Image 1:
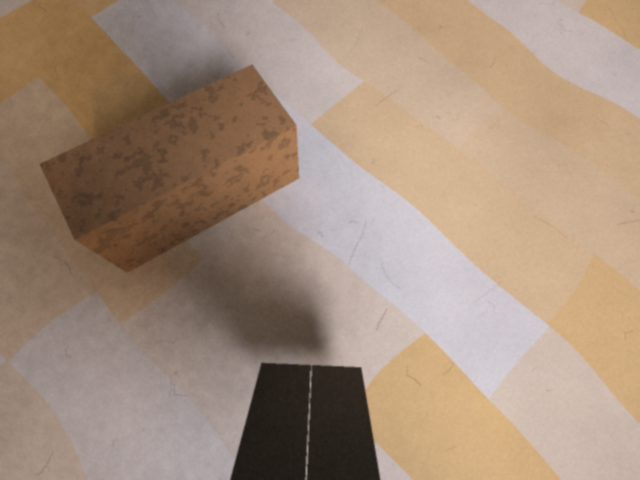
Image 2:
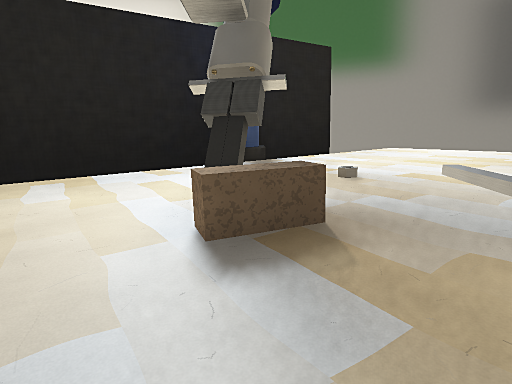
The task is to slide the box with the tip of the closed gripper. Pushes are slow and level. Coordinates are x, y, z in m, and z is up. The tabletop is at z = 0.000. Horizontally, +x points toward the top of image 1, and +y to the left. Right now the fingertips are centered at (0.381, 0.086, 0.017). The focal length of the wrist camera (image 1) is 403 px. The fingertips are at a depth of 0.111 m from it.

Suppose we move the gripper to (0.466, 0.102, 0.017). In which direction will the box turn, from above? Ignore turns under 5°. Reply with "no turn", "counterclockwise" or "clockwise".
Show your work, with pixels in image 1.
The push goes from (310, 383) to (268, 125).
In image 1, it goes mostly up.
The center of mass is at (187, 172).
The push's line passes right of the center of mass.
Pushing up, right of the center of mass, turns it counterclockwise.
Answer: counterclockwise

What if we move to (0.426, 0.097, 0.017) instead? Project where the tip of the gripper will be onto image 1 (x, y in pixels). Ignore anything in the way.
(276, 233)
